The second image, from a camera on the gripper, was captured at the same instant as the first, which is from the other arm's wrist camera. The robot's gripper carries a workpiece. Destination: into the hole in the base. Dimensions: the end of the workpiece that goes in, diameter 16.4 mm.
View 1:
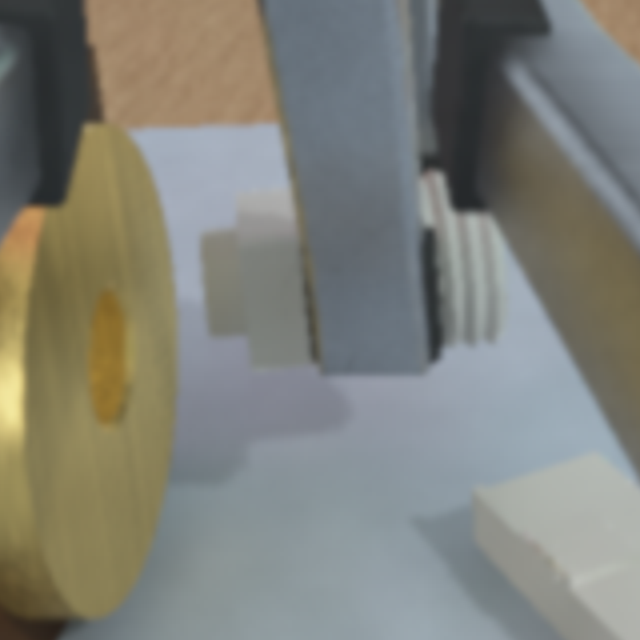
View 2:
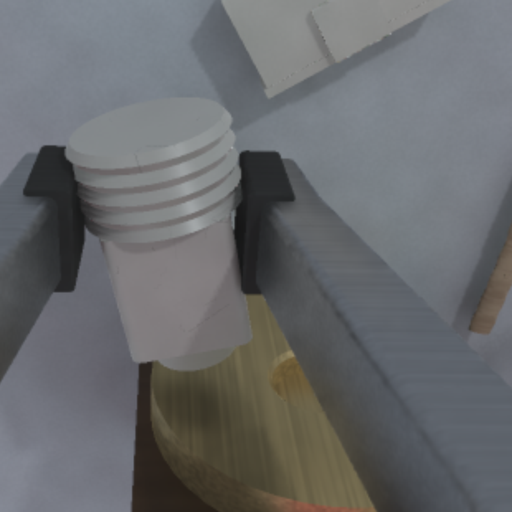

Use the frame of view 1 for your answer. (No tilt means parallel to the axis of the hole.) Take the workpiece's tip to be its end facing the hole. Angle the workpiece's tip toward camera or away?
away
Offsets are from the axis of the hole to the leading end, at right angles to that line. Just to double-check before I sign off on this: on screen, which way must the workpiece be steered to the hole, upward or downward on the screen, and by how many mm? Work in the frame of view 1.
Downward, 10 mm
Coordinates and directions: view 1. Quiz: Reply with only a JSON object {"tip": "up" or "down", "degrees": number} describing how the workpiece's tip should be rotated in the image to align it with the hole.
{"tip": "up", "degrees": 5}
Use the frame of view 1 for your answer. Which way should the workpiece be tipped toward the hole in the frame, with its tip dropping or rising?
rising
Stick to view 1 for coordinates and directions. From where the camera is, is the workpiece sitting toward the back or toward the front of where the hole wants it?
back
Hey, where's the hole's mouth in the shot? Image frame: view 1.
(113, 356)
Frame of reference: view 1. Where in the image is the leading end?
(205, 284)
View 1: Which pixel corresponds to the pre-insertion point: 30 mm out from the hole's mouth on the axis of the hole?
(331, 354)
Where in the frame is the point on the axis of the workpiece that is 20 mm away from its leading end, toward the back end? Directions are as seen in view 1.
(337, 270)
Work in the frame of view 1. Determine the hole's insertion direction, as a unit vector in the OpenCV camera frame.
[-0.99, 0.04, 0.15]
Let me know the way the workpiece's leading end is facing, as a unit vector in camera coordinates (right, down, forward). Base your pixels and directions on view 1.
[-0.99, 0.10, -0.07]
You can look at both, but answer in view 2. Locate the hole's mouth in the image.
(319, 378)
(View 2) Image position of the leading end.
(196, 344)
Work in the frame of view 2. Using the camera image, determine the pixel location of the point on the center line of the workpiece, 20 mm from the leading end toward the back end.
(175, 251)
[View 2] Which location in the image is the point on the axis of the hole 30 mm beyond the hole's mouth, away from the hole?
(338, 239)
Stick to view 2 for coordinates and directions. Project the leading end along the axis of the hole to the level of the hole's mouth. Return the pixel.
(195, 375)
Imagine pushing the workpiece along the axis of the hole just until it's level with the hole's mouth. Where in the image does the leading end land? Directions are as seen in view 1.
(159, 285)
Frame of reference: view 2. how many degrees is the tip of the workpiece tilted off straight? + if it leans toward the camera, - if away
-2°
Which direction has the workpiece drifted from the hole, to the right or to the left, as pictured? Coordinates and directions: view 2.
It has drifted to the left.
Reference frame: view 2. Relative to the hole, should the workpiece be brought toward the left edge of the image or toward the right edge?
It should be brought toward the right edge.
